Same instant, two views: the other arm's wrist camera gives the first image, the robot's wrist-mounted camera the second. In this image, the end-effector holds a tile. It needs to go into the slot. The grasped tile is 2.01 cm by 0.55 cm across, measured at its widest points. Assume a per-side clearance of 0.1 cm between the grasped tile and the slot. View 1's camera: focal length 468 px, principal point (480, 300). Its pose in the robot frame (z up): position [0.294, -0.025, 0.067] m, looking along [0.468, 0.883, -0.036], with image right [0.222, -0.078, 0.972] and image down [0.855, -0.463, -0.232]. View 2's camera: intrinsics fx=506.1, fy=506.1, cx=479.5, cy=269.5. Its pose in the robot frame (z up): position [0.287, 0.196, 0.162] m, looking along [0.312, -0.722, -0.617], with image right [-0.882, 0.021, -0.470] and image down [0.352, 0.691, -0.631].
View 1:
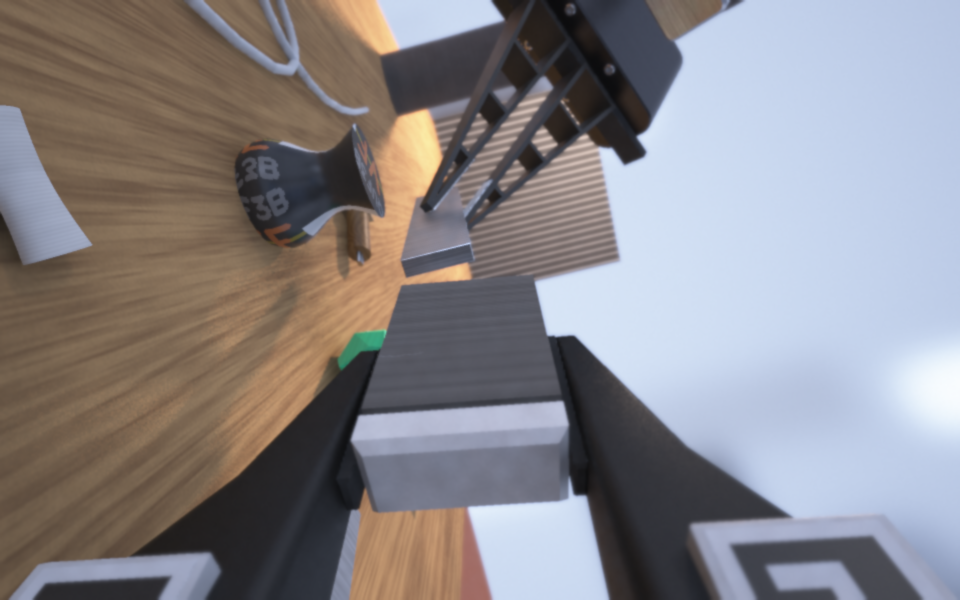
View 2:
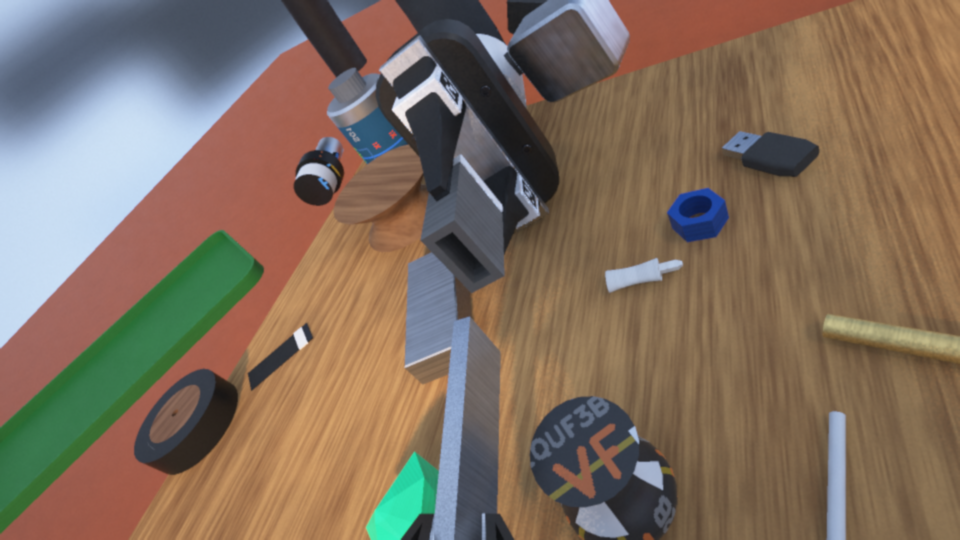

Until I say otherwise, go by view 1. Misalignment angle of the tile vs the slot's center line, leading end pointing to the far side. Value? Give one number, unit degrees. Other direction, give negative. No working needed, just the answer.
-7

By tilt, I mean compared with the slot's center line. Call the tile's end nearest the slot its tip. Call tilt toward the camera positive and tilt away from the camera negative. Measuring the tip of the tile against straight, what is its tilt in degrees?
+7°

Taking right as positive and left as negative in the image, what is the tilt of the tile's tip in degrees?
4°

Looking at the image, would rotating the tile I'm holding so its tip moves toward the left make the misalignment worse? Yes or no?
No

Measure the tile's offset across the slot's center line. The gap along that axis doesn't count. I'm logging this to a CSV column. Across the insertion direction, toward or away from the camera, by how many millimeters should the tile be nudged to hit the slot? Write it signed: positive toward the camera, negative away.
2.3

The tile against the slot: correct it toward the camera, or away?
toward the camera

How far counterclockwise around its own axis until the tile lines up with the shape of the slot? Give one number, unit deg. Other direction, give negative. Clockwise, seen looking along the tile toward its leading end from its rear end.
+8

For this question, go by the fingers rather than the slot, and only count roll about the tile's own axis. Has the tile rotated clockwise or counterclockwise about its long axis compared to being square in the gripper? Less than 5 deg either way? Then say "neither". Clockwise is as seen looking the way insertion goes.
Counterclockwise
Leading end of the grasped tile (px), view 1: (437, 260)
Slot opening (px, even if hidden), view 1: (470, 307)
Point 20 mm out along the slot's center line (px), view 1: (471, 270)
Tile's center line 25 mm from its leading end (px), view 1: (438, 237)
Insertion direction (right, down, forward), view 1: [0.00, 0.48, -0.88]
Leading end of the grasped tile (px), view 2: (478, 336)
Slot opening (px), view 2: (463, 258)
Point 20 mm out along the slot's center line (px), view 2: (460, 298)
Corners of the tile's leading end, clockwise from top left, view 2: (453, 320), (470, 316), (500, 351), (485, 355)
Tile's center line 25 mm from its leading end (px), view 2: (473, 411)
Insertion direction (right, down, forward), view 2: [0.02, -0.64, 0.77]
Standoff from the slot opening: 28.4 mm
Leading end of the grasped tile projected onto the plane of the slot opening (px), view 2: (479, 276)
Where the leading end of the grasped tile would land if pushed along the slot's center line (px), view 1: (427, 311)
